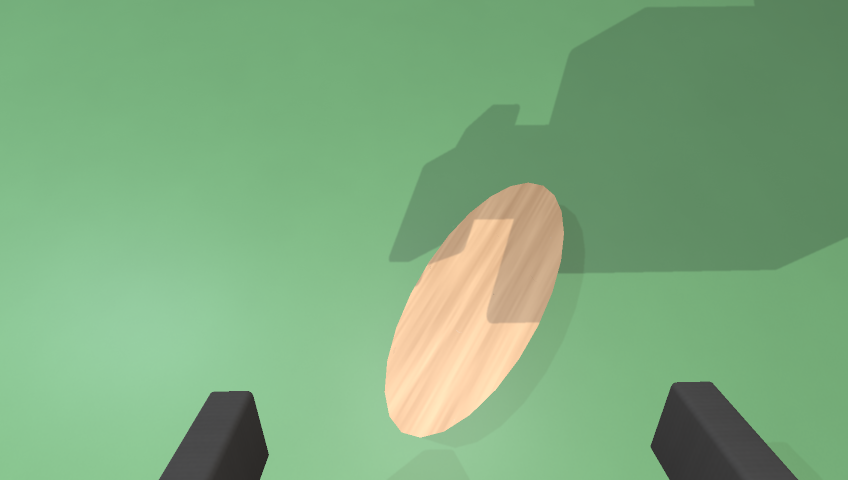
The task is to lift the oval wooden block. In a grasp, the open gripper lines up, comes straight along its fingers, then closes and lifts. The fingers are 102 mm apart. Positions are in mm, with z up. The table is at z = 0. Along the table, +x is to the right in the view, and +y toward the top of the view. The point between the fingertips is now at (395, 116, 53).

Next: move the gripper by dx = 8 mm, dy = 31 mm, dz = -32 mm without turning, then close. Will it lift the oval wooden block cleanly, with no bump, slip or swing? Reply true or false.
false

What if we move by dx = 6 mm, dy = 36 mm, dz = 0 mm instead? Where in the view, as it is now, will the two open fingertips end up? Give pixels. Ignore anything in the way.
(304, 288) and (650, 282)

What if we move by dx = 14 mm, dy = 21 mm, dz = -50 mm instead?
(353, 364) and (614, 359)

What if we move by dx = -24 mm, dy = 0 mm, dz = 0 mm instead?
(165, 424) and (564, 416)
